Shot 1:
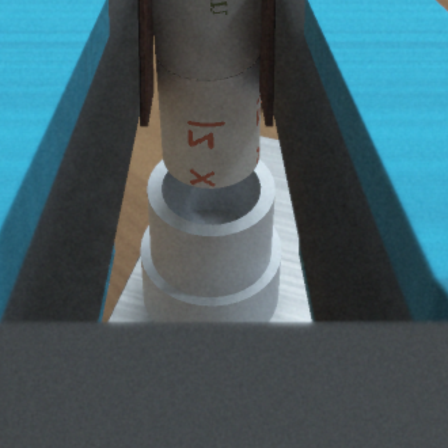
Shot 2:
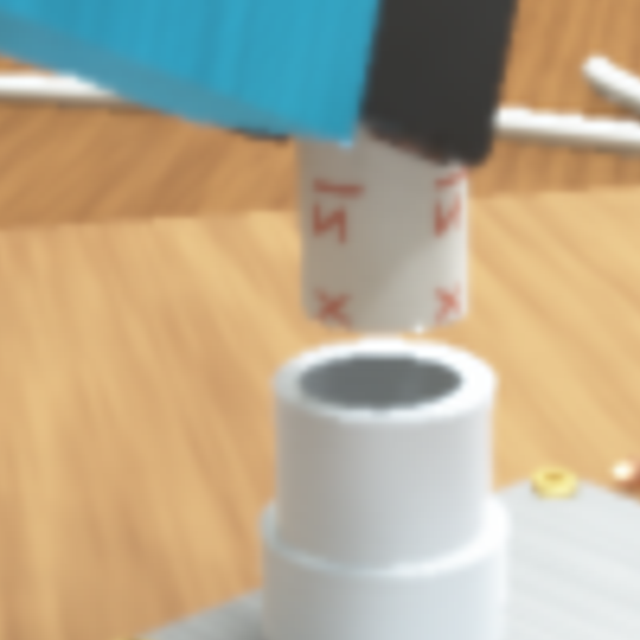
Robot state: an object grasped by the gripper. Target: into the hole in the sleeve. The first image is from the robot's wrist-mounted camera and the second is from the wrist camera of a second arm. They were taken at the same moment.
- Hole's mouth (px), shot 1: x=211, y=187
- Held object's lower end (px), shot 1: x=211, y=154
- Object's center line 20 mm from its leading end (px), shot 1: x=208, y=71
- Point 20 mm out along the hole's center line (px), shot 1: x=211, y=108
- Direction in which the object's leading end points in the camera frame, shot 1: [0.03, 0.80, 0.60]
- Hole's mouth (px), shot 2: x=382, y=380
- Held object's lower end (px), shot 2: x=385, y=310
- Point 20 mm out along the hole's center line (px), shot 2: x=381, y=204
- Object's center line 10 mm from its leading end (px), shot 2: x=383, y=222
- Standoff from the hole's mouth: 0.79 cm
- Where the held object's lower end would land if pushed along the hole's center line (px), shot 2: x=385, y=377
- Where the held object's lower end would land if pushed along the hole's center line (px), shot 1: x=211, y=184

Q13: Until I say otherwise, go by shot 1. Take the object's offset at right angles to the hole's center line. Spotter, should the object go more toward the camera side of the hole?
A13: Yes

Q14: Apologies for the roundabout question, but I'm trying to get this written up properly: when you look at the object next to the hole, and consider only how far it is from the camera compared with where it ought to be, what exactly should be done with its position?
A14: Move it closer to the camera

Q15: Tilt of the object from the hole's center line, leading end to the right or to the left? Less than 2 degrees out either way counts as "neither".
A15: neither
